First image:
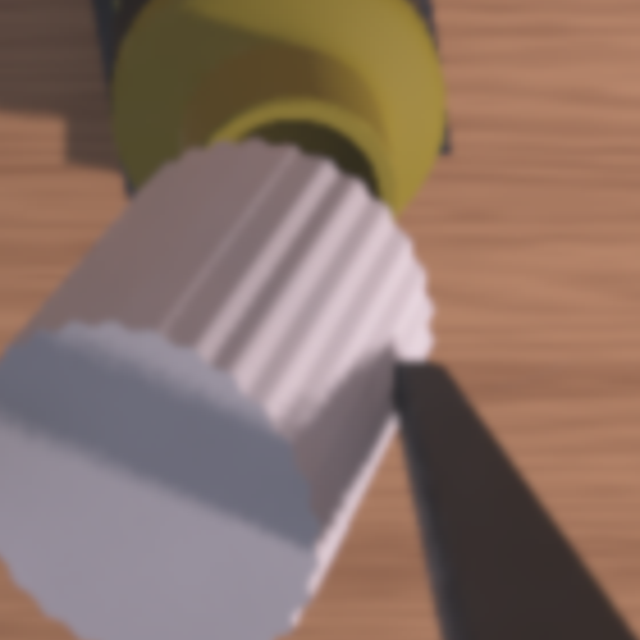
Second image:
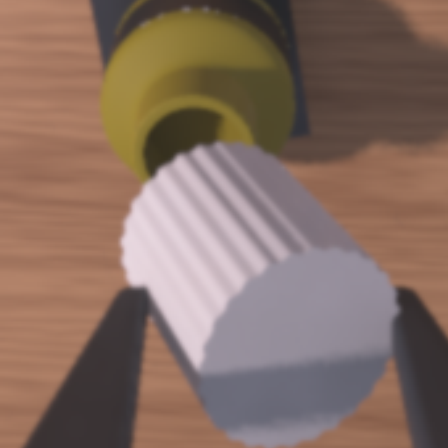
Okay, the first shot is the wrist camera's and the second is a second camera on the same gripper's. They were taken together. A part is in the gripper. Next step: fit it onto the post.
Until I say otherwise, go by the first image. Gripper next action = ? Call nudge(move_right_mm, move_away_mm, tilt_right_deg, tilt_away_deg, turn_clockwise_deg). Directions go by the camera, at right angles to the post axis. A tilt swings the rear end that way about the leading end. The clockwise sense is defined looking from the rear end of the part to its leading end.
nudge(3.0, 2.6, 23, 4, 0)
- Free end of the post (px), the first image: (292, 198)
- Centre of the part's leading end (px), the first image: (272, 291)
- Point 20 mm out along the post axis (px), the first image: (309, 312)
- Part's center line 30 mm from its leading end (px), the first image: (140, 490)
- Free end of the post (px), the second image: (194, 154)
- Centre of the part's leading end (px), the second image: (212, 229)
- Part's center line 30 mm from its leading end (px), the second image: (298, 344)
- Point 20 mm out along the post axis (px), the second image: (190, 216)
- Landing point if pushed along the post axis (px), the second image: (214, 165)
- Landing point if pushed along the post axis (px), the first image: (258, 179)
